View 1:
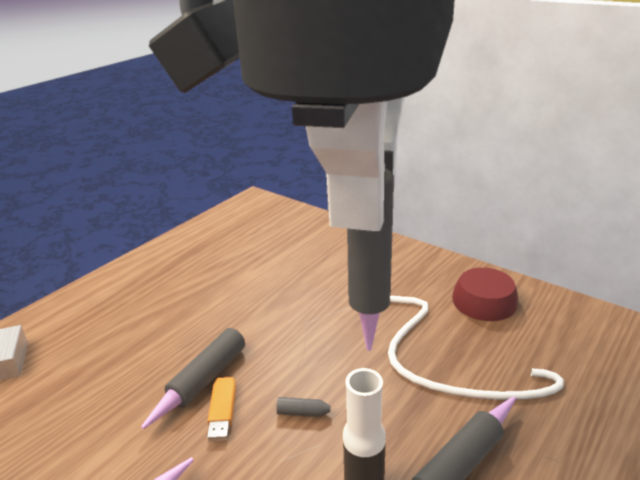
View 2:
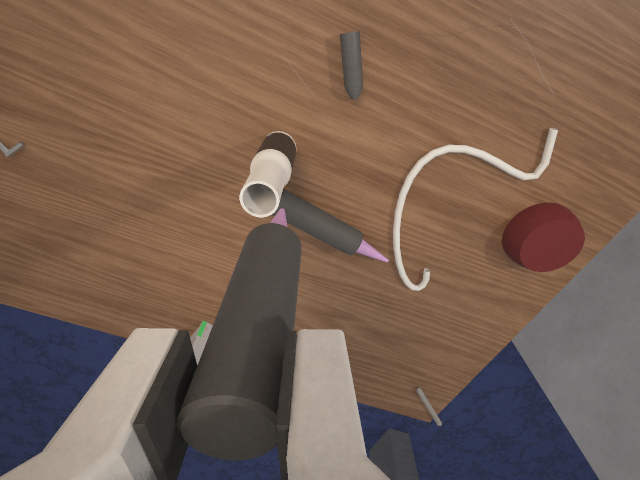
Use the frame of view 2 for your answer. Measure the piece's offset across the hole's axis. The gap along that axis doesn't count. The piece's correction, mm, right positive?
-10.7 mm

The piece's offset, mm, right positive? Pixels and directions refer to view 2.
10.7 mm

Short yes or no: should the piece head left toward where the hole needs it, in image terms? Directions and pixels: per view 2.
Yes
